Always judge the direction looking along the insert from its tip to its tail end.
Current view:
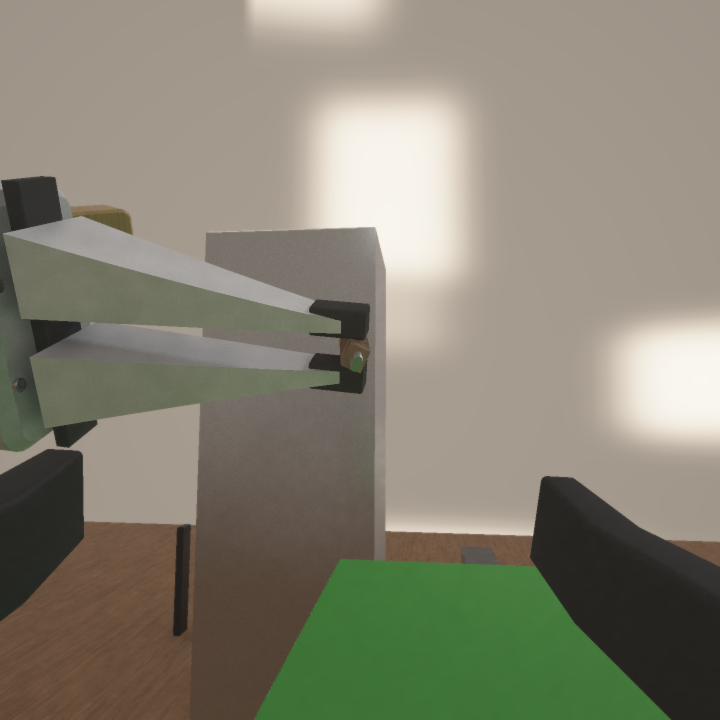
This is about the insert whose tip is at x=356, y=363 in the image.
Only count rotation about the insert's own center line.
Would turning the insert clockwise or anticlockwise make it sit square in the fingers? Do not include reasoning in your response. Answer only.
Anticlockwise
